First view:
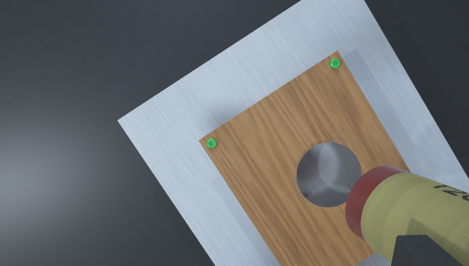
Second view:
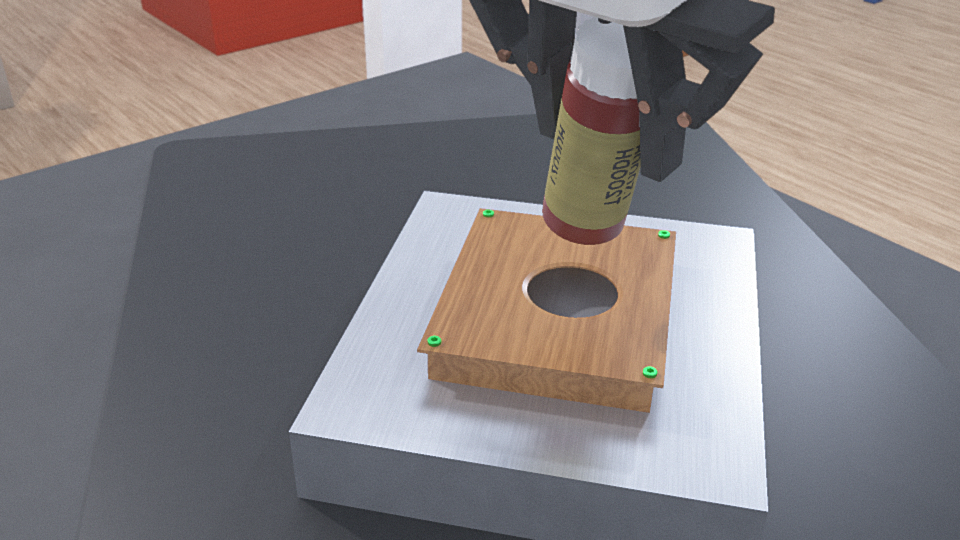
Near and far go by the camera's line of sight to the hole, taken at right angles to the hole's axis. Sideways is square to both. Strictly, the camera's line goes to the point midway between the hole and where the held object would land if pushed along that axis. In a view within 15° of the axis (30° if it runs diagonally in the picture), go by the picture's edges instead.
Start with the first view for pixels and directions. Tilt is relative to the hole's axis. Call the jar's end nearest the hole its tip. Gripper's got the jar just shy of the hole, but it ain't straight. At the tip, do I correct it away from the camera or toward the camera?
Away

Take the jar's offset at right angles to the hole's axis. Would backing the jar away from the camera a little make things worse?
Yes
